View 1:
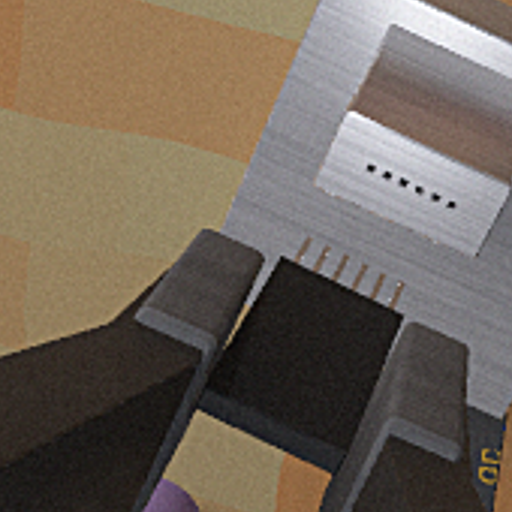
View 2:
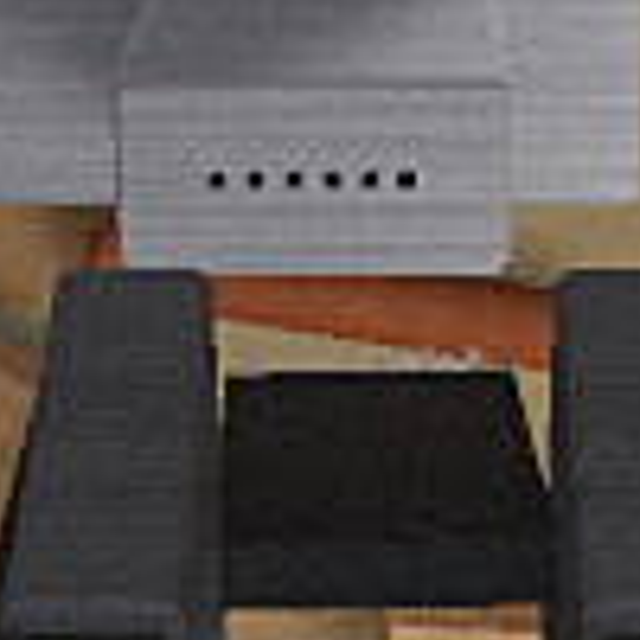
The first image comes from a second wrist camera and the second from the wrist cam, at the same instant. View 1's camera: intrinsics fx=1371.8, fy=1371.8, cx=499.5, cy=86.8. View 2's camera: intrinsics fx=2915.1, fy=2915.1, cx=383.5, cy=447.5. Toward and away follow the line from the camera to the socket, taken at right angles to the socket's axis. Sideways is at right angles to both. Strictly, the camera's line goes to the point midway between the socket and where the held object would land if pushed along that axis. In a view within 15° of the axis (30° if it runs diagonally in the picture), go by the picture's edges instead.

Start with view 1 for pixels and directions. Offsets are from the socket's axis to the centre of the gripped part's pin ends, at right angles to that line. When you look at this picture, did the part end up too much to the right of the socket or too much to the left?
left

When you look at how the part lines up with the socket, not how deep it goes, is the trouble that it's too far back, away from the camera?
No

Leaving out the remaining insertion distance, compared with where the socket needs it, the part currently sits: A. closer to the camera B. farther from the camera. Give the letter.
A

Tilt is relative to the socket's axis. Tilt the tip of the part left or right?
Left

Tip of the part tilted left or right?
Right

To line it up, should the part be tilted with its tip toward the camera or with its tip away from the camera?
Tilt it 2° with its tip away from the camera.

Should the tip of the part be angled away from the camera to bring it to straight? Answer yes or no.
yes
